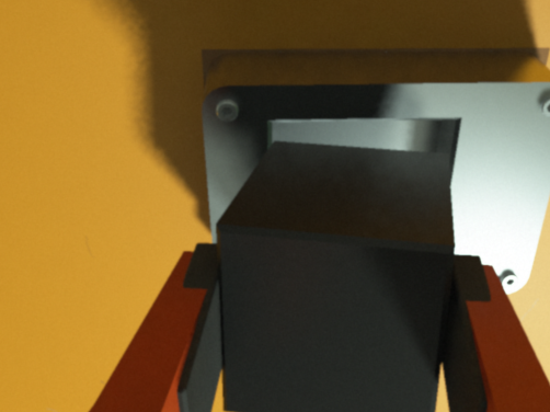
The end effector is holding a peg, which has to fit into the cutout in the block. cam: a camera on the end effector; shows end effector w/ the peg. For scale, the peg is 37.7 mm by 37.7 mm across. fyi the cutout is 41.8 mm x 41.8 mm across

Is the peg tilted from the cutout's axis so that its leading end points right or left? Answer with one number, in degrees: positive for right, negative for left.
11

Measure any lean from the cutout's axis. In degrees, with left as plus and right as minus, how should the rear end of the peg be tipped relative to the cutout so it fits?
-11°

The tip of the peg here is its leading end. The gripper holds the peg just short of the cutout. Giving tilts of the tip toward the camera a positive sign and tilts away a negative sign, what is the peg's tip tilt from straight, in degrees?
-13°

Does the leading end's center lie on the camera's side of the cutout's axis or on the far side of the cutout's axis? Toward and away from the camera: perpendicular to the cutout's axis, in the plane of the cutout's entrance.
camera's side

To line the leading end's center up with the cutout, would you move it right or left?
right

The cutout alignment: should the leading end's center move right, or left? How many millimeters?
right, 2.2 mm
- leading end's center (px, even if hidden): x=356, y=224
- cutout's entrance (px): x=360, y=200
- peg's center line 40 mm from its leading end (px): x=332, y=321
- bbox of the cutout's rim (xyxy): [272, 121, 457, 271]
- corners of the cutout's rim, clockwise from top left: x=272, y=124, x=457, y=121, x=434, y=265, x=274, y=271
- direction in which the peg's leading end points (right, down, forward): [0.14, -0.39, 0.91]
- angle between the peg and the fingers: 10°
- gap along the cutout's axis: 9.7 mm
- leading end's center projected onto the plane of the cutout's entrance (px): x=350, y=200
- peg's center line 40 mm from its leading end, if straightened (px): x=386, y=354
